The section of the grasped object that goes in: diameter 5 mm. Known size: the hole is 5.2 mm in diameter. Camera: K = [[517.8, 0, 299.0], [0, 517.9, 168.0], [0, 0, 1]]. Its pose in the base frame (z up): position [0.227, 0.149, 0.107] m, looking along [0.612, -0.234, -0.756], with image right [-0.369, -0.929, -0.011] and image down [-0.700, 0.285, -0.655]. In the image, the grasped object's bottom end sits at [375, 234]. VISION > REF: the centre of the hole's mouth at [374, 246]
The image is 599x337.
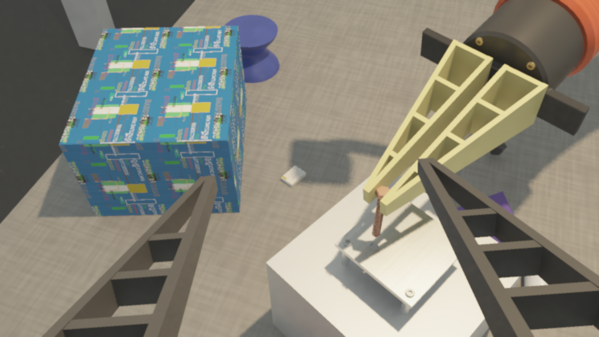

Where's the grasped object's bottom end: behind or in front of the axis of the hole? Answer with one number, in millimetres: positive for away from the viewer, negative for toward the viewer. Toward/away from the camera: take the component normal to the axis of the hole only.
2.9
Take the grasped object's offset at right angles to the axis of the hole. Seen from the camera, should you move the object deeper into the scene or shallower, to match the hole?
Shallower
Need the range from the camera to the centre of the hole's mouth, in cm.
32.0 cm
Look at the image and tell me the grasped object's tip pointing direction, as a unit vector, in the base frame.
[-0.11, 0.08, -0.99]
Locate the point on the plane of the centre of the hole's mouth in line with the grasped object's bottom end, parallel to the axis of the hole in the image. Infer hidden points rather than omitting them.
[374, 242]
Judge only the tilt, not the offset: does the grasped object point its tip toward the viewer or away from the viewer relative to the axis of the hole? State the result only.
Toward
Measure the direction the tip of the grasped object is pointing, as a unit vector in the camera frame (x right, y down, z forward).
[-0.02, 0.75, 0.66]
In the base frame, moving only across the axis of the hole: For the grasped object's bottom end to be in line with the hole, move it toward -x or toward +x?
-x
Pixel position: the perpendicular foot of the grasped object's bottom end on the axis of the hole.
[375, 238]
